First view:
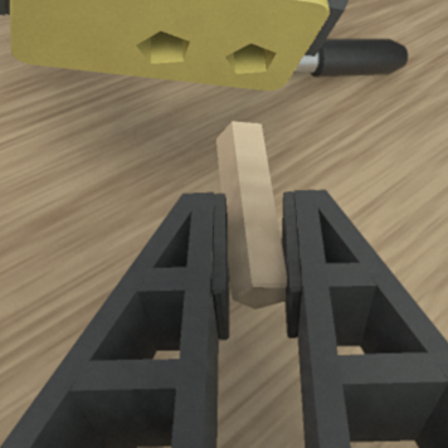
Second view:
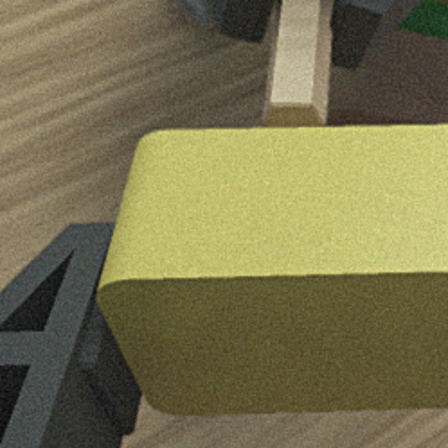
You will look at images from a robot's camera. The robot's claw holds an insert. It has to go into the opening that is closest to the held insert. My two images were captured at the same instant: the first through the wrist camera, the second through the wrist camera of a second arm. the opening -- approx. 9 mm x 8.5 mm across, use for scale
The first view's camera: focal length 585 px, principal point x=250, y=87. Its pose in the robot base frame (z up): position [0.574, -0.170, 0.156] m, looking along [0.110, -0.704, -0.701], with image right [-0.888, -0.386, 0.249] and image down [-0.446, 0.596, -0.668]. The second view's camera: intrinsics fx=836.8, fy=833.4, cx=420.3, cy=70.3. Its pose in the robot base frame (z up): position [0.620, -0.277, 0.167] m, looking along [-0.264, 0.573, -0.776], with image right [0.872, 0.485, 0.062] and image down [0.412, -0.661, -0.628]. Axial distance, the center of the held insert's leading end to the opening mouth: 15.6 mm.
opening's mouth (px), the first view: x=251, y=59
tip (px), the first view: x=241, y=134
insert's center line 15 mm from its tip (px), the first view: x=252, y=216
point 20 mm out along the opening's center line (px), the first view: x=262, y=160
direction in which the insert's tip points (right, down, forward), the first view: [-0.11, -0.72, 0.68]
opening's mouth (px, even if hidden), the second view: x=252, y=229
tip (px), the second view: x=292, y=120
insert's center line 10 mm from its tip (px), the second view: x=299, y=55
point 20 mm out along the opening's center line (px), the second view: x=269, y=95
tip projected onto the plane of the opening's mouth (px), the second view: x=281, y=228
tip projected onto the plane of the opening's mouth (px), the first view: x=233, y=57
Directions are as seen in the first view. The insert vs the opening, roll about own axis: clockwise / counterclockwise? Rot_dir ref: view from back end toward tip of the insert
counterclockwise
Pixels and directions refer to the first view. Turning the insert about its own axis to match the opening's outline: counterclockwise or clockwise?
clockwise
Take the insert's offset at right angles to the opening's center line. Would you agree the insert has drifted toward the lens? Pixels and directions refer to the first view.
Yes
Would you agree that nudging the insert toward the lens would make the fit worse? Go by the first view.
Yes
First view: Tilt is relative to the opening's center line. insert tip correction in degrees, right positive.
2
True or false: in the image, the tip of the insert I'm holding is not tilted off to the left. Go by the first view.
False
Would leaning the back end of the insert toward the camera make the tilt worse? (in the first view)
Yes
